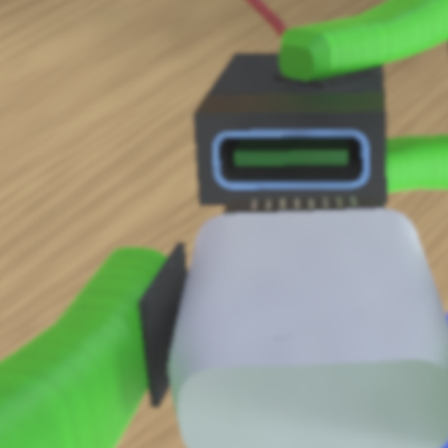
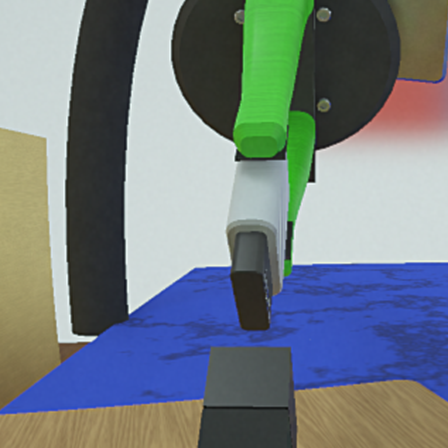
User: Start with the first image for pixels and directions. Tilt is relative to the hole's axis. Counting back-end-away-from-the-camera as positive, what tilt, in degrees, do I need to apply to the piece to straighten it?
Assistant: 2 degrees
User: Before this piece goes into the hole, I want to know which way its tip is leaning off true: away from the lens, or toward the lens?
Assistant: Away from the lens
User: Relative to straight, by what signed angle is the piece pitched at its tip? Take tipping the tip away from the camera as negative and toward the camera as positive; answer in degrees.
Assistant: -2°
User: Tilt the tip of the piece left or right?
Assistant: Right
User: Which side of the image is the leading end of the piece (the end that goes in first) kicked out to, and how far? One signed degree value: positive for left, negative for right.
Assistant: 4°
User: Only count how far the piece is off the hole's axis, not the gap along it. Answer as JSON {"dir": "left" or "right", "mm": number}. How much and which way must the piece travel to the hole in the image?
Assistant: {"dir": "left", "mm": 3.5}
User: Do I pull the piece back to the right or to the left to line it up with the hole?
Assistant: left
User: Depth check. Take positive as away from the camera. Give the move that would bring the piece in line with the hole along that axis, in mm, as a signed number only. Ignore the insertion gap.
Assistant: -1.7
